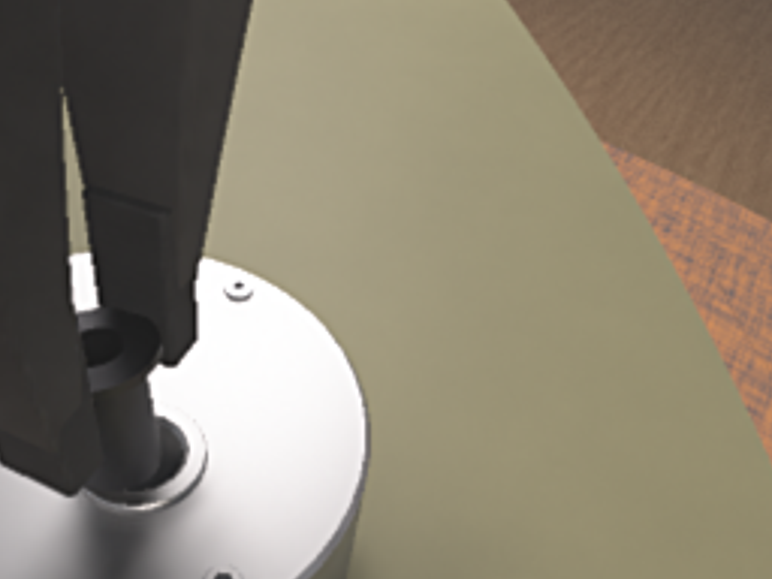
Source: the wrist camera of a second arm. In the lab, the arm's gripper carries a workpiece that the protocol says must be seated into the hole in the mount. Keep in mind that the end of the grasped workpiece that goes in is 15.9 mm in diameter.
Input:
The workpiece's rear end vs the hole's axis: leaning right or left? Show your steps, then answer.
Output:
Lower end at [117, 458]
20 mm back along its center line: [98, 370]
If it were straight, that would be at [104, 380]
The difference has a component of 4.7 px left
At about 6.29 px/mm, that's 4.7 / 6.29 = 0.7 mm
Its rear end leans asin(0.7 / 20) = 2° that way, so its lower end points right
Answer: Left
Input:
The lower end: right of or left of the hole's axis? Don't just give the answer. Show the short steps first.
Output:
Lower end at [117, 458], hole at [138, 451]
Gap along the axis ≈ 2.9 mm
Pushed straight in, it lands at [119, 468]
Its miss has a component of 21.4 px left
Scale that way ≈ 5.57 px/mm
Offset = 21.4 / 5.57 = 3.8 mm
Answer: Left
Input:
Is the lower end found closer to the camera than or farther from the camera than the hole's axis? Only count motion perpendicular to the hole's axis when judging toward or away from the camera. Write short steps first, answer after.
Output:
Lower end at [117, 458], hole at [138, 451]
Gap along the axis ≈ 2.9 mm
Pushed straight in, it lands at [119, 468]
Its miss has a component of 14.4 px closer to the camera
Scale that way ≈ 4.38 px/mm
Offset = 14.4 / 4.38 = 3.3 mm
Answer: Closer
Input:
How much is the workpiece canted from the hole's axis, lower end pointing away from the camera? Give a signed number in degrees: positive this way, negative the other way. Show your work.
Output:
If it were straight, the workpiece would be seen about 39° from end-on
It's seen about 46° from end-on
Its rear end leans 46 - 39 = 7° farther from the camera, so its lower end points closer to the camera
Answer: -7
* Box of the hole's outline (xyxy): [93, 417, 183, 487]
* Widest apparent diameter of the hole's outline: 90 px
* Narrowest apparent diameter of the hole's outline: 70 px
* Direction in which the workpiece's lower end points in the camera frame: [0.02, 0.70, 0.71]
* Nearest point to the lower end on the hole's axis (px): [136, 440]
